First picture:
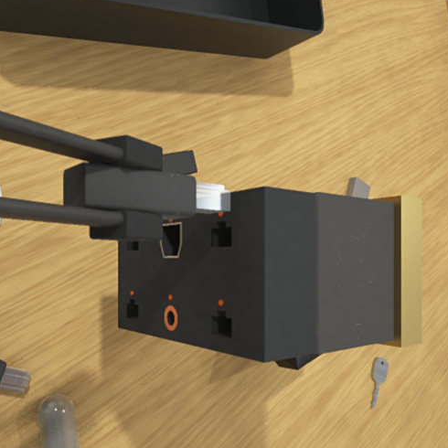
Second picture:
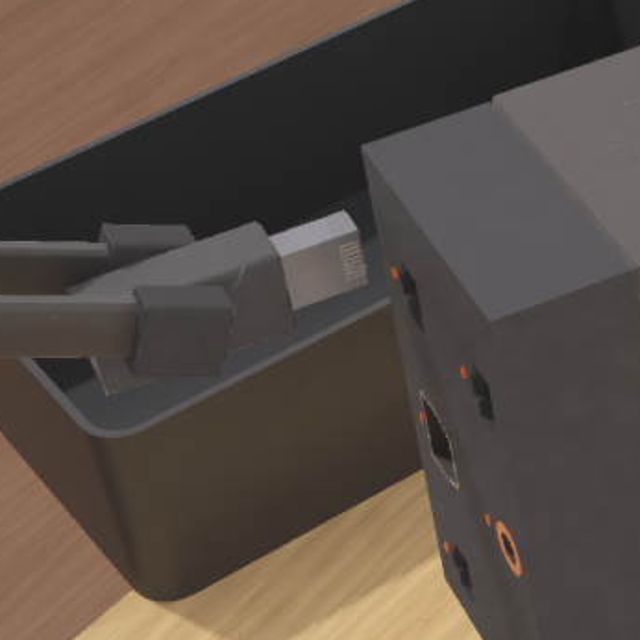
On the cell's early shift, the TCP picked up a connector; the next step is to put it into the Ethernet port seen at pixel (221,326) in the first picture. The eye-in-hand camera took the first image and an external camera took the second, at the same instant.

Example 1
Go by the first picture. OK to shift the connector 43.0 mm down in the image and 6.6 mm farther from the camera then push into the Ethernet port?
Yes. It's already straight, so go ahead.
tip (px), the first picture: (220, 202)
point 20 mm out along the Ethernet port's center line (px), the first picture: (172, 332)
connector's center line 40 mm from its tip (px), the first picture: (107, 191)
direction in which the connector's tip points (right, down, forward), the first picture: [0.76, 0.00, 0.65]
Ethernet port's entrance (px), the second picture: (484, 400)
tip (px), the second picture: (357, 246)
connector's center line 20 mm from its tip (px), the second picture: (250, 284)
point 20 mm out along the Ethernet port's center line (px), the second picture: (372, 443)
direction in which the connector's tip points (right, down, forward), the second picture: [0.91, -0.35, 0.23]
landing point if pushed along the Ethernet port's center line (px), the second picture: (384, 237)
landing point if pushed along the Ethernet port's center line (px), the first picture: (231, 203)
